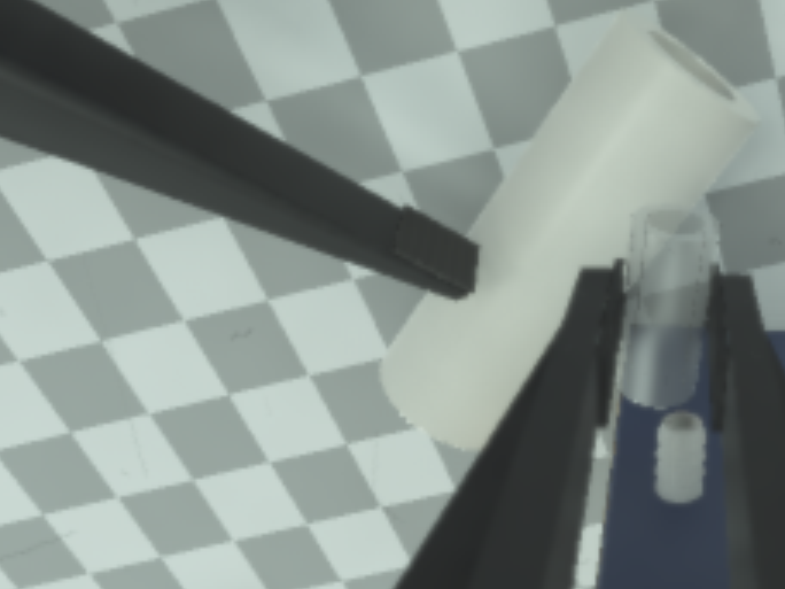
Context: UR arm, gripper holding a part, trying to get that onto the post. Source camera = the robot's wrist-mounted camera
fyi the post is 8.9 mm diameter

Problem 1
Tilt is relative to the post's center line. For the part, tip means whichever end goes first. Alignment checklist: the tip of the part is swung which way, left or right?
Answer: left

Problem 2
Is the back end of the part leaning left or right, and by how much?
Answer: Right, 4.6°

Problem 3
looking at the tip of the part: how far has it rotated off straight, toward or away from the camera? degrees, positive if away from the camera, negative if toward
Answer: +3.4°

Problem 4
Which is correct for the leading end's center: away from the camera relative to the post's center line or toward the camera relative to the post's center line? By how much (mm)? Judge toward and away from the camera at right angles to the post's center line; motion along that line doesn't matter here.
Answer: 2.2 mm toward

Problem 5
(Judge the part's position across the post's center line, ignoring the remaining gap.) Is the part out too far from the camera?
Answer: No

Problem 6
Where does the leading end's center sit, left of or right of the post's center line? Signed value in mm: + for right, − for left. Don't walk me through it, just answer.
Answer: -5.0

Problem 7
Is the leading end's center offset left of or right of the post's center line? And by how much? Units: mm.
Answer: 5.0 mm left

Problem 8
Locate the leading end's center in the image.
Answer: (655, 384)

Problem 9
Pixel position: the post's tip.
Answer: (682, 422)

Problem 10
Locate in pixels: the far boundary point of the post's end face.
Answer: (682, 411)

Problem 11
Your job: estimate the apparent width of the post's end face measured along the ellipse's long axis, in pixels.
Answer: 39

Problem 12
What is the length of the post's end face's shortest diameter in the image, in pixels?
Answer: 21

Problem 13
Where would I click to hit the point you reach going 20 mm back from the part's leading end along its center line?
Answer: (668, 280)

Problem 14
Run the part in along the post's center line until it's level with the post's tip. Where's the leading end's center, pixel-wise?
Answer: (653, 428)
